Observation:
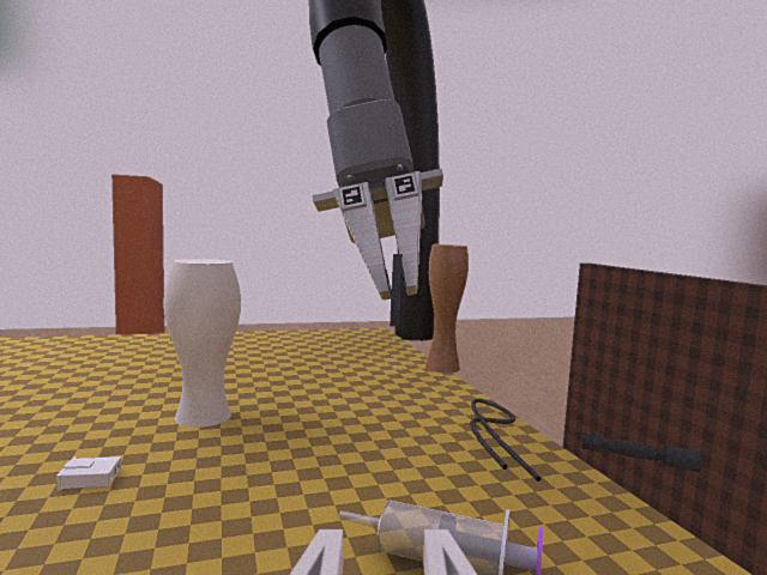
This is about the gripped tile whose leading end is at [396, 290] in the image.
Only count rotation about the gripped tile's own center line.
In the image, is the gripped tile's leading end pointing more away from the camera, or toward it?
toward

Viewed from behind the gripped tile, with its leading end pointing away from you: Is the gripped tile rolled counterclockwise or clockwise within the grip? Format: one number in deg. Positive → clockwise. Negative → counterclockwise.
-14

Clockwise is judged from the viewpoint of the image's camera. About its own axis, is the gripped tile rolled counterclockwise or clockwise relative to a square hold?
clockwise

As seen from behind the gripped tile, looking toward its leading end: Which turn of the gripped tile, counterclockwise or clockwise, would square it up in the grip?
clockwise
